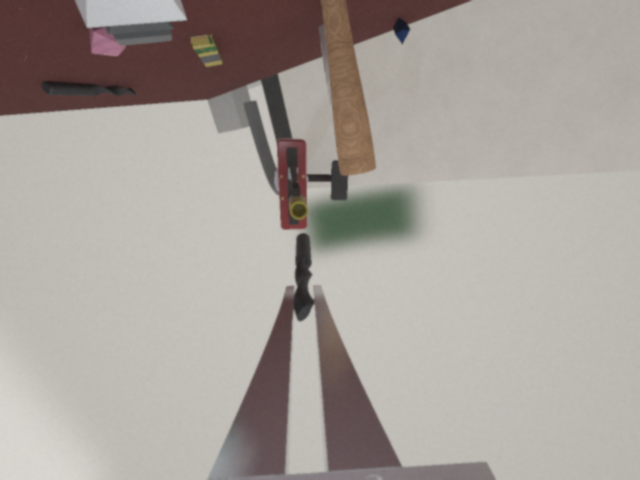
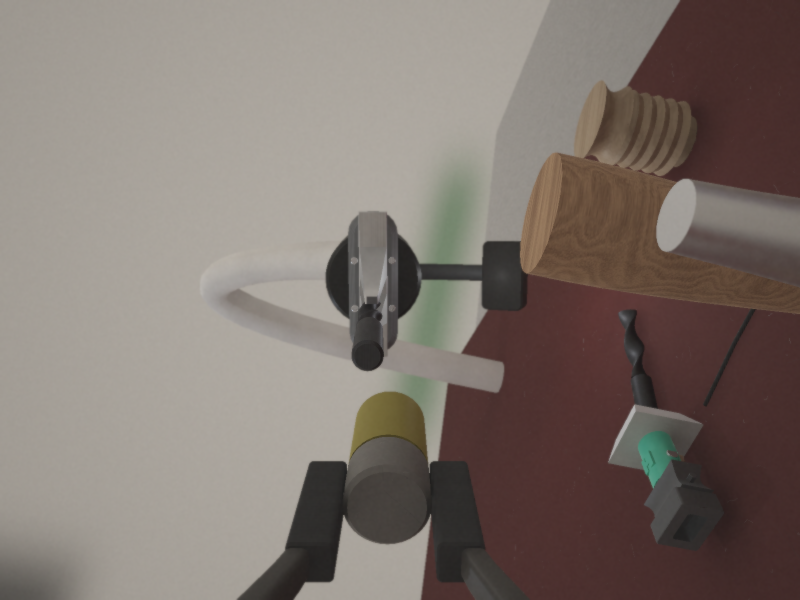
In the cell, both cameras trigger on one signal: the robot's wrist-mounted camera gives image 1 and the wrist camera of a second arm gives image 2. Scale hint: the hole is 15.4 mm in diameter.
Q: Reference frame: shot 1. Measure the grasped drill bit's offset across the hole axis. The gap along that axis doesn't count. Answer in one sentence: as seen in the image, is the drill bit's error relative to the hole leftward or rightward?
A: Its error is leftward.

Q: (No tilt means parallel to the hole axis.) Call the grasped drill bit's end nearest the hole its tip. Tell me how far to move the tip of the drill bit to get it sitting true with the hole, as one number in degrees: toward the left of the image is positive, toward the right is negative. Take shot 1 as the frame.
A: 4°

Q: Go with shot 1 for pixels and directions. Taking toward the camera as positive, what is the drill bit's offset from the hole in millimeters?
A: -9 mm

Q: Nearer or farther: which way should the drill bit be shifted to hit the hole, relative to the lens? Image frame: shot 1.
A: Nearer

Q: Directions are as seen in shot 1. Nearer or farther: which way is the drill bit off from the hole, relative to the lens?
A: Farther
